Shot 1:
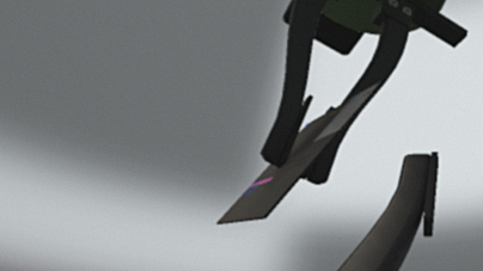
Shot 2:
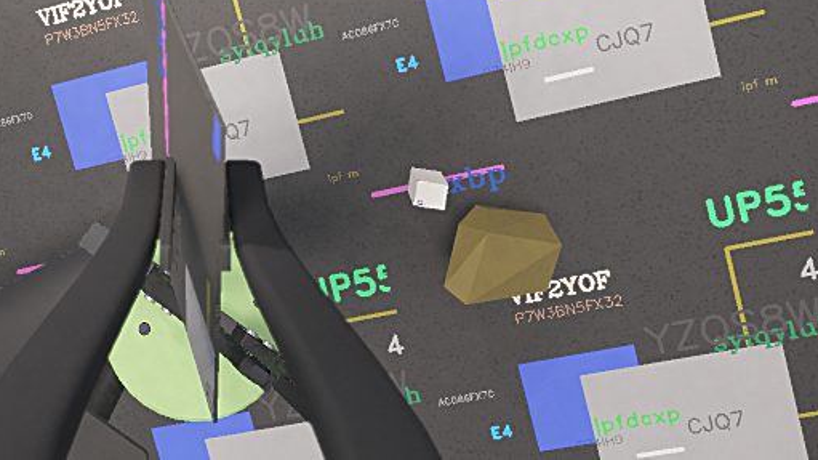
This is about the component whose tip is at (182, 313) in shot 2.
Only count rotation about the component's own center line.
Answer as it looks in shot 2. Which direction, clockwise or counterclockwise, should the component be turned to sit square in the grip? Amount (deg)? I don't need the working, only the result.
16 degrees clockwise
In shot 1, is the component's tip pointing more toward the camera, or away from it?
toward
